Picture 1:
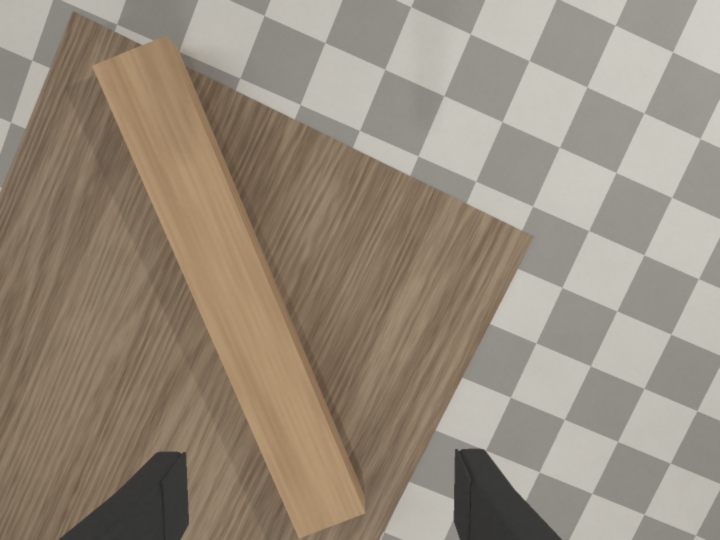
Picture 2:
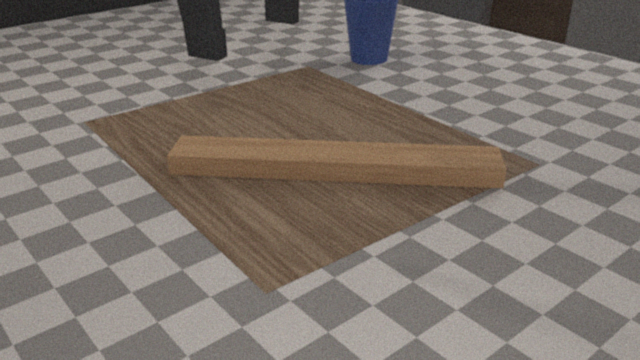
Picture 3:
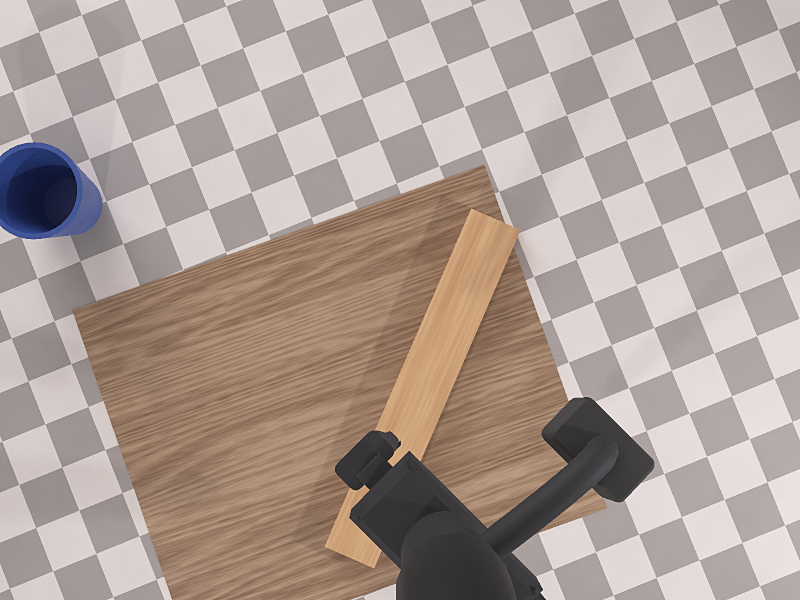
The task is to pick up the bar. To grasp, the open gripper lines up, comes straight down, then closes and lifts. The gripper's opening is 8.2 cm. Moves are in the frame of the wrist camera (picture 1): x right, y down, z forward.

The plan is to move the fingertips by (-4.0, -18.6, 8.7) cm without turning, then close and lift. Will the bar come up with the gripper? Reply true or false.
false

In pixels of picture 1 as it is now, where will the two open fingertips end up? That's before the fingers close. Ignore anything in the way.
(169, 25) and (337, 25)
